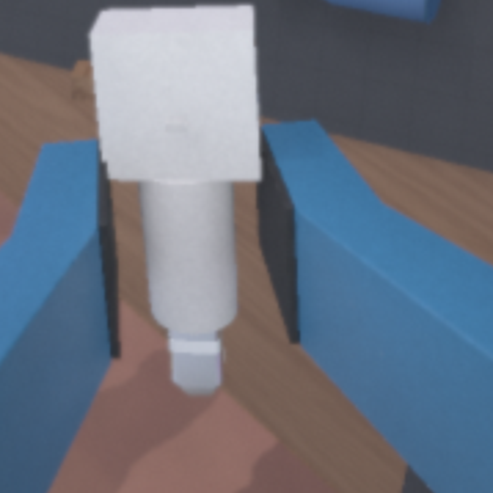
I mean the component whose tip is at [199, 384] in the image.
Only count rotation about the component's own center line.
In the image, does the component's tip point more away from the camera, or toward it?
Away
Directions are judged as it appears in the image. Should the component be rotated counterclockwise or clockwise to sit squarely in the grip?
Counterclockwise
